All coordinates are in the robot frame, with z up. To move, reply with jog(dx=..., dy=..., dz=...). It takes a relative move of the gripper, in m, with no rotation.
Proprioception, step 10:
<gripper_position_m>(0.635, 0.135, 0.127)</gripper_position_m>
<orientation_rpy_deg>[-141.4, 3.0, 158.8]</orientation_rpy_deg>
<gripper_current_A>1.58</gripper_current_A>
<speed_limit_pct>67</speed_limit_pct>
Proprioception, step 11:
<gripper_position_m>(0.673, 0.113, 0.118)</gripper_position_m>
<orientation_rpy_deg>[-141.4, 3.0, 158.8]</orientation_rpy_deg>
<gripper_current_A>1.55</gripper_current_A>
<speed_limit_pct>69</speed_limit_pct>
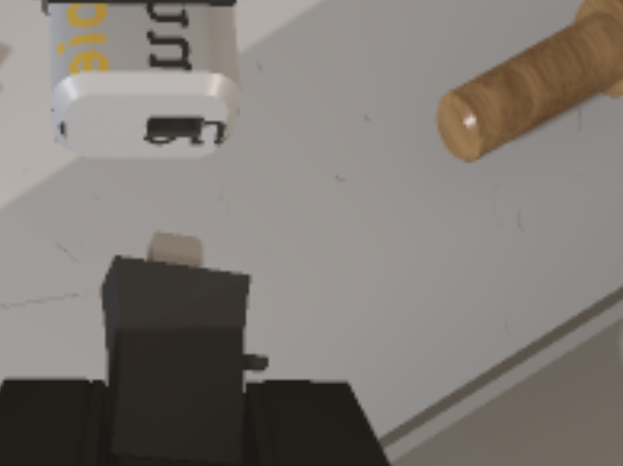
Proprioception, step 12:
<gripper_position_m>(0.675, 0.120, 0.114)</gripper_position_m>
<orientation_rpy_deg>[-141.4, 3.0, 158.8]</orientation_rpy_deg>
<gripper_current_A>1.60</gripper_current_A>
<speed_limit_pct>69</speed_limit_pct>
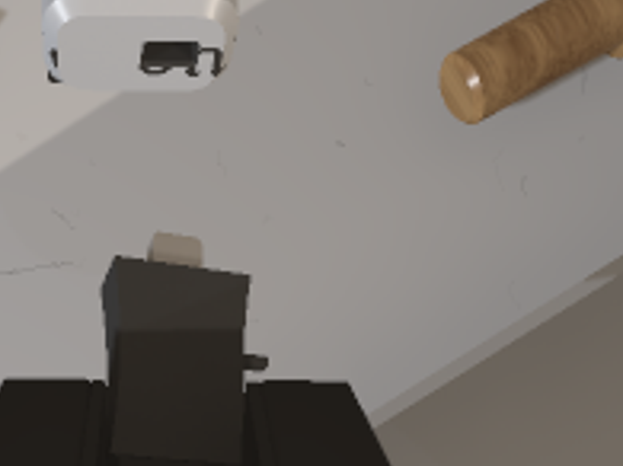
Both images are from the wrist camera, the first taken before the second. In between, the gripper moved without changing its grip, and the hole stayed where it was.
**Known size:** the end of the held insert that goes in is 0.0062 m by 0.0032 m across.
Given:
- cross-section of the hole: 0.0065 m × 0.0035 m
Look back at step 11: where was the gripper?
(0.673, 0.113, 0.118)

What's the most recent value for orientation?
[-141.4, 3.0, 158.8]

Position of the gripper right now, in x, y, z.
(0.675, 0.120, 0.114)
